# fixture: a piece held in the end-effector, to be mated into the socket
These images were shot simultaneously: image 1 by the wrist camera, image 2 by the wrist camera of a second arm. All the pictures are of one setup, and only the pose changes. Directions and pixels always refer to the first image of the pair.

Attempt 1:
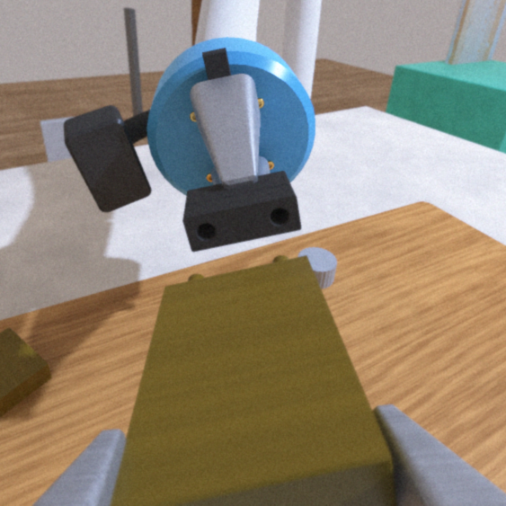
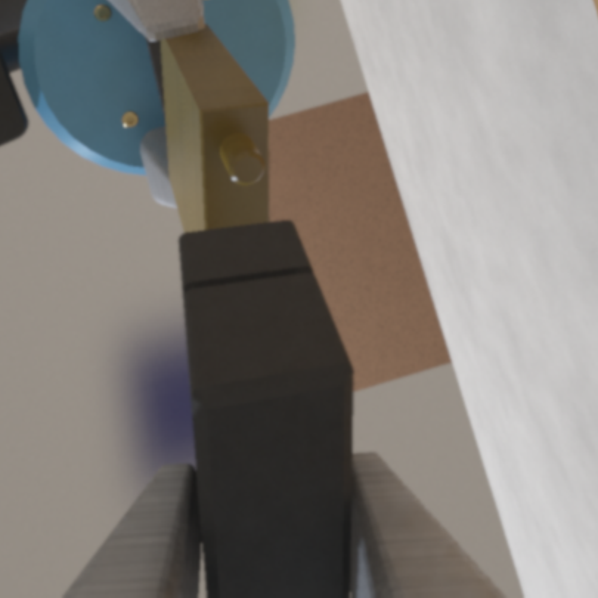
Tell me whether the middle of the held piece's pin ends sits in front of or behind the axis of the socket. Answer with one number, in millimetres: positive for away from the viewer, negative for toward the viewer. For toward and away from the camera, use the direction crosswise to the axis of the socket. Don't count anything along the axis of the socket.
+4.2
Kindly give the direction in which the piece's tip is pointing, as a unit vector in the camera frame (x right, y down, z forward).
[-0.05, -0.30, 0.95]

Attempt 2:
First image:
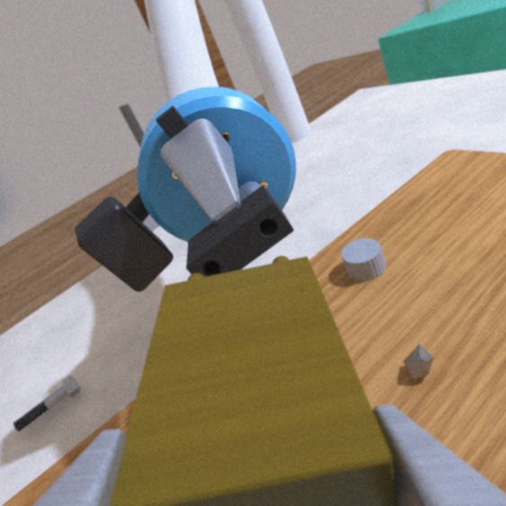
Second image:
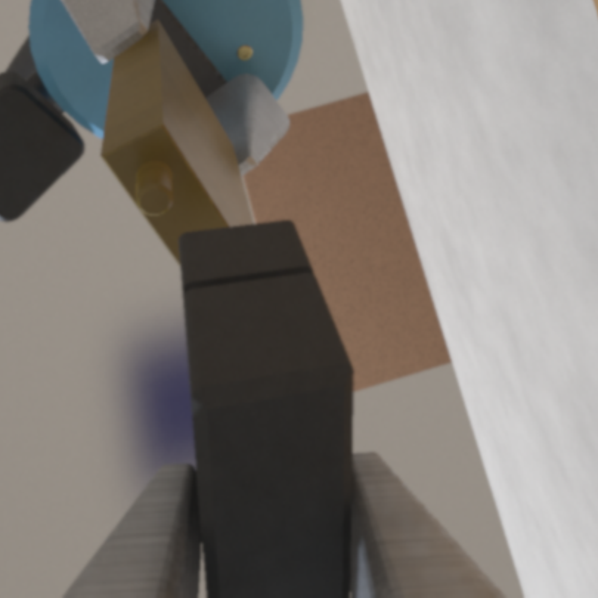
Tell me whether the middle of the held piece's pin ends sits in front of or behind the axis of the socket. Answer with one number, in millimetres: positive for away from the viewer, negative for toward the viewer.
-3.9
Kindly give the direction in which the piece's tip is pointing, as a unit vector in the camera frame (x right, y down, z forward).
[-0.05, -0.30, 0.95]

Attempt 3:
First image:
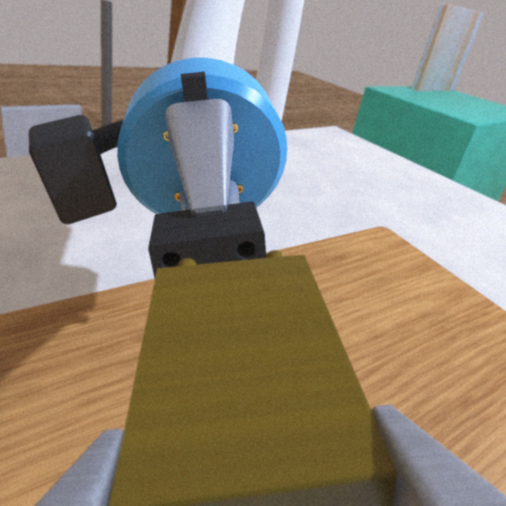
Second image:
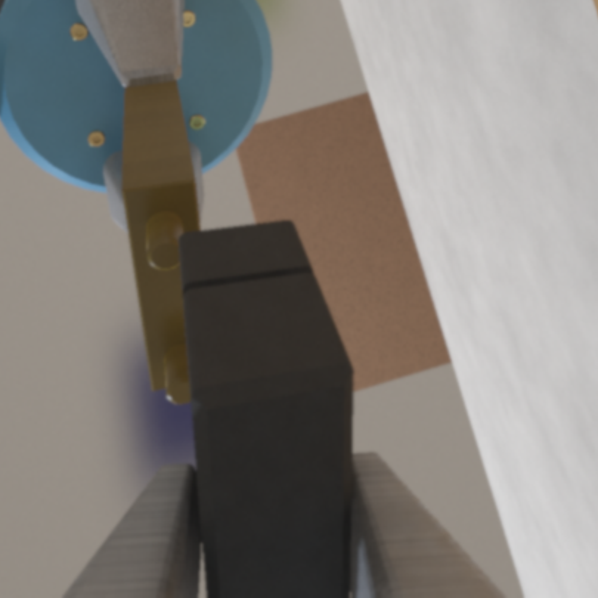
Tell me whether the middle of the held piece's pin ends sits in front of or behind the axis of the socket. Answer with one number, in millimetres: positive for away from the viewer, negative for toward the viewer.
-8.1
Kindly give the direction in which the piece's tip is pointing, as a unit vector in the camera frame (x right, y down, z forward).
[-0.09, -0.37, 0.93]

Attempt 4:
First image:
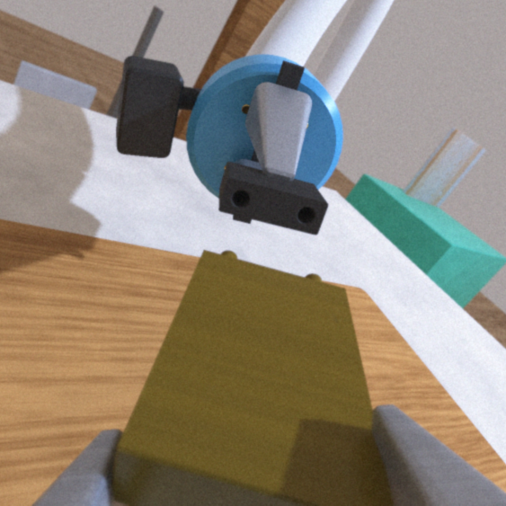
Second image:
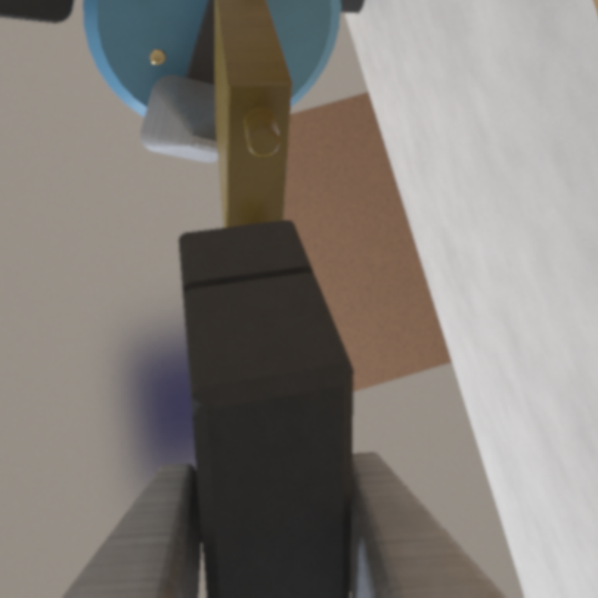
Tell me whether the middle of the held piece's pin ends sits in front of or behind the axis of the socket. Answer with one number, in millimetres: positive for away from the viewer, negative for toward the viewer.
+5.1
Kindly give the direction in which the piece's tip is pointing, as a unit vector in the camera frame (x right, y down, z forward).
[0.11, -0.32, 0.94]
